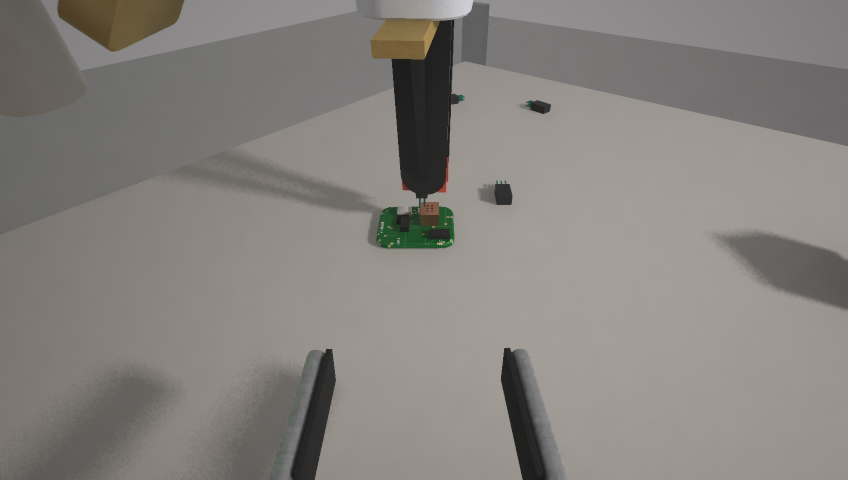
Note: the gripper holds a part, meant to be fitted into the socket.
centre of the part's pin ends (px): (422, 203)
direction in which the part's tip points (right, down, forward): [0.02, 0.77, 0.63]
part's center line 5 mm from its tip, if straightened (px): (422, 195)
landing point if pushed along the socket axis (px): (422, 207)
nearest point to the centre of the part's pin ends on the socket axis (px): (429, 204)

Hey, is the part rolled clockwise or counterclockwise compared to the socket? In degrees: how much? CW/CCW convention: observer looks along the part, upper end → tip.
Unclear from this view: probably between 31° clockwise and 8° counterclockwise. I'd look again from closer, or from another side.

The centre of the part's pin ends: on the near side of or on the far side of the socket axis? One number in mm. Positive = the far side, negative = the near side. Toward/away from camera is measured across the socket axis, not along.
0.6

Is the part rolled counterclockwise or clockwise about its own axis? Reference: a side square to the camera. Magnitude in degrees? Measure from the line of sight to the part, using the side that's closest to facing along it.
Hard to tell from this view: probably between 21° clockwise and 19° counterclockwise. I'd look again from closer, or from another side.

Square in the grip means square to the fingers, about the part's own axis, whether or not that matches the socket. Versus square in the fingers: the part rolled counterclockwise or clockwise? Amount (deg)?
Unclear from this view: somewhere between 15° clockwise and 25° counterclockwise. A closer look or another angle would help.
